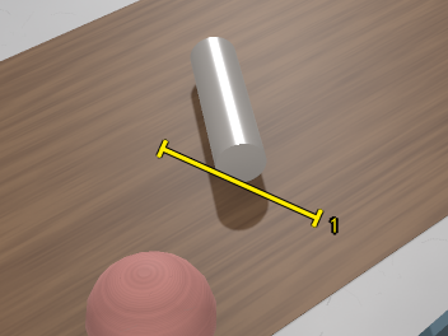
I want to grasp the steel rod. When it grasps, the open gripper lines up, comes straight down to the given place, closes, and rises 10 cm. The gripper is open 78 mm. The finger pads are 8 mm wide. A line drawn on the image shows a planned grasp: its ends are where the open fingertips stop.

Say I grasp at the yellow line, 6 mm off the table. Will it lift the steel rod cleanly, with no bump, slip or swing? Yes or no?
No
